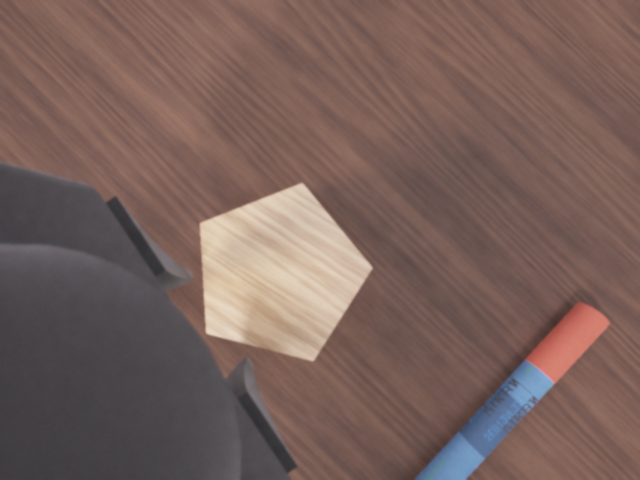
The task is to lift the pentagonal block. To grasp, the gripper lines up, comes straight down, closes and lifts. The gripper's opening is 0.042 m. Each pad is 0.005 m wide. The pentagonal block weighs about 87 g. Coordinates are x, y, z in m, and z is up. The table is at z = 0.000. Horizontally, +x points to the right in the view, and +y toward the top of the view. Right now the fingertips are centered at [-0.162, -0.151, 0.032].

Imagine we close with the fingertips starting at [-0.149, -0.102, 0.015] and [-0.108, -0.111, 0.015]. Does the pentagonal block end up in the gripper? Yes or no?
No
